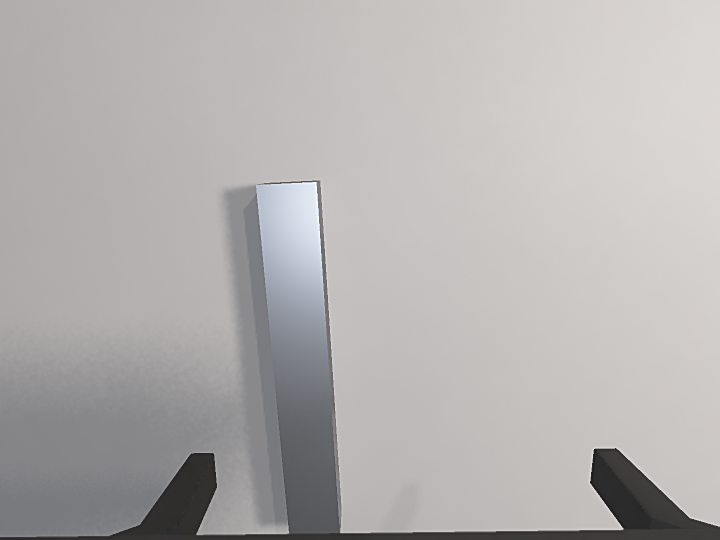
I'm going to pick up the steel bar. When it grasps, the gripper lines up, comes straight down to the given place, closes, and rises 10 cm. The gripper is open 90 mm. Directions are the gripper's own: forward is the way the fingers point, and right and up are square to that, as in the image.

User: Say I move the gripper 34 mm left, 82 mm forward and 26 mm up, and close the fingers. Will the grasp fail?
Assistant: No.

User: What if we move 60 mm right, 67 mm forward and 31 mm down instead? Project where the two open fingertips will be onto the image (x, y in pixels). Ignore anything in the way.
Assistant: (425, 431) and (654, 428)

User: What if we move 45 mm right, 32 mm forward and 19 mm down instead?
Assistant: (395, 456) and (681, 452)

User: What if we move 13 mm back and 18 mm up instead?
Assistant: (190, 432) and (630, 427)

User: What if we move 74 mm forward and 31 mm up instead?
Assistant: (266, 275) and (505, 272)

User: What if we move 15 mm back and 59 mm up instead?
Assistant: (164, 235) and (665, 229)
